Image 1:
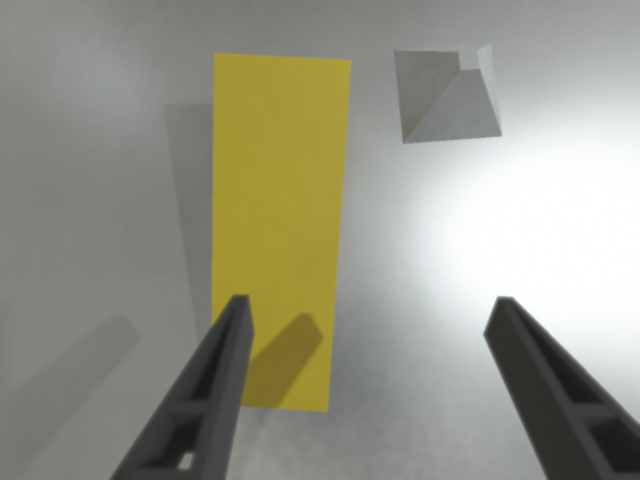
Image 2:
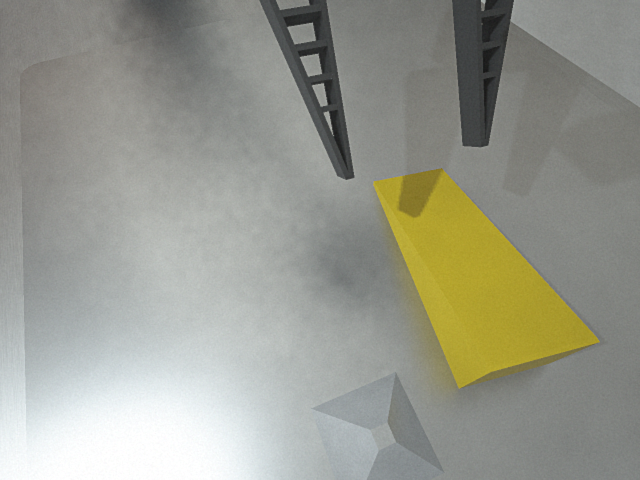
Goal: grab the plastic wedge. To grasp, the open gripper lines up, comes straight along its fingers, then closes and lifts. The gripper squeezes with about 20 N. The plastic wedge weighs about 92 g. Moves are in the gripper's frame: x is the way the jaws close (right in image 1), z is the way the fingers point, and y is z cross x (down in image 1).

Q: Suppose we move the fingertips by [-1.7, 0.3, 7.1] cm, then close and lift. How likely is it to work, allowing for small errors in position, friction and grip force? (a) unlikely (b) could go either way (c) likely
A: a

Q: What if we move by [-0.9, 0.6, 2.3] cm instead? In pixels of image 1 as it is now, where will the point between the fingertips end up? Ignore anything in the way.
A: [328, 270]

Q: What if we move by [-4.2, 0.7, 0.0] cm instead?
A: [185, 337]

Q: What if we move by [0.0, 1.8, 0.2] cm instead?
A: [364, 361]

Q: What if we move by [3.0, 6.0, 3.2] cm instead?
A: [428, 366]

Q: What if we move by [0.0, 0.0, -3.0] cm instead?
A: [390, 459]

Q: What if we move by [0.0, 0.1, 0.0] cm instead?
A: [369, 317]

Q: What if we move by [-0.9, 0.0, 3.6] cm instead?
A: [329, 227]

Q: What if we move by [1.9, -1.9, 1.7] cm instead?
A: [454, 202]
